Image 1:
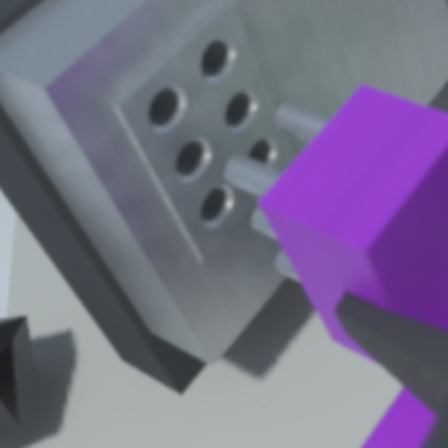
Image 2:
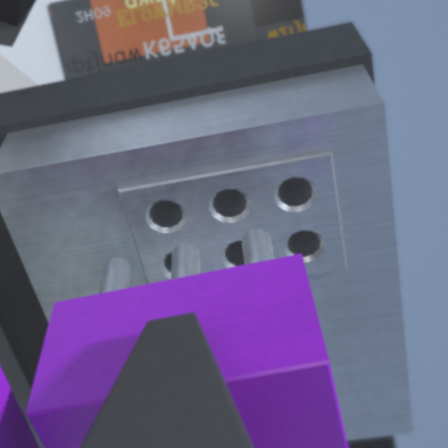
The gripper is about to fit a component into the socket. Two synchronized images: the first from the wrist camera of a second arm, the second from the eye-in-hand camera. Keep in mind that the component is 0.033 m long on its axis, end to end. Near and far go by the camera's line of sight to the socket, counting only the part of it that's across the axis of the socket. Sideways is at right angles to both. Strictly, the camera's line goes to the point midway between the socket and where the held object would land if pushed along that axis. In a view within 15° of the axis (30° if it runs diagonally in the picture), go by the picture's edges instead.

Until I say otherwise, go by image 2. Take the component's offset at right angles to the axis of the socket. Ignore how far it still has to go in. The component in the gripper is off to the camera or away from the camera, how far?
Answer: Away from the camera, 1 mm.

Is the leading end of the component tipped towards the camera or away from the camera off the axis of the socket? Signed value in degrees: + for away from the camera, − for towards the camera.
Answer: 2

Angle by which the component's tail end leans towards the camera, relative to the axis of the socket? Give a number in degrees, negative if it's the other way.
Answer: 2

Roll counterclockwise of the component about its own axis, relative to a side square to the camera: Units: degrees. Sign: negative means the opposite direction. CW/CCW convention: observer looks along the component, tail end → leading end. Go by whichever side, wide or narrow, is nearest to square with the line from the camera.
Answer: 13

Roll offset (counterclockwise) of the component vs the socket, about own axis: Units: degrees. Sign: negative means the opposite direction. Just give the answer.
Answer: 2

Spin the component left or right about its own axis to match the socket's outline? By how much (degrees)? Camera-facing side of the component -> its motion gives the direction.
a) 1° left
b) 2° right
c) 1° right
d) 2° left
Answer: b

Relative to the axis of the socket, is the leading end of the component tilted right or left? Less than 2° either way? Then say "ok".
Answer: ok

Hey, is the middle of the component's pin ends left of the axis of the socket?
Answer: Yes

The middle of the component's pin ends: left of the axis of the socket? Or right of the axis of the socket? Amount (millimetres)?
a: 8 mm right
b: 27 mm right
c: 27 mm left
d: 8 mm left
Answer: d
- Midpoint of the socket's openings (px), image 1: (217, 134)
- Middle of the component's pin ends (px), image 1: (284, 189)
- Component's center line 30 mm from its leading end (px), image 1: (429, 252)
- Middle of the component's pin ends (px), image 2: (194, 282)
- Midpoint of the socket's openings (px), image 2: (235, 231)
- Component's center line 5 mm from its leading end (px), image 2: (194, 302)
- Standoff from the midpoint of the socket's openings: 12 mm
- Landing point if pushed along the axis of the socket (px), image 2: (194, 237)
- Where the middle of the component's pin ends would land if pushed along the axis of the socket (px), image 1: (231, 166)

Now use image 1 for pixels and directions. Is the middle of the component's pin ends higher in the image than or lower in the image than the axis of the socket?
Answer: Lower
